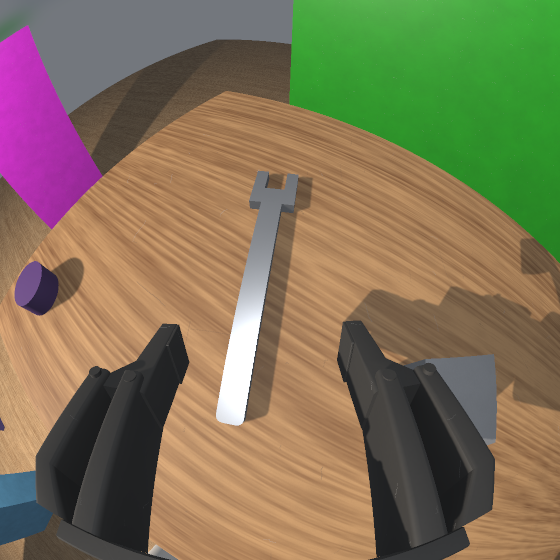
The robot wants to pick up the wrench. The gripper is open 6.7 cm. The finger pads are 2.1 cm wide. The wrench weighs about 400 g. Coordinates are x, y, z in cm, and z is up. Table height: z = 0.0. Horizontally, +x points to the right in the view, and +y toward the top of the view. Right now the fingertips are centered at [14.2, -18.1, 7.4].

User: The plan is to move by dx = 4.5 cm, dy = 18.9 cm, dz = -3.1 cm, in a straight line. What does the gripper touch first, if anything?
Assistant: Nothing
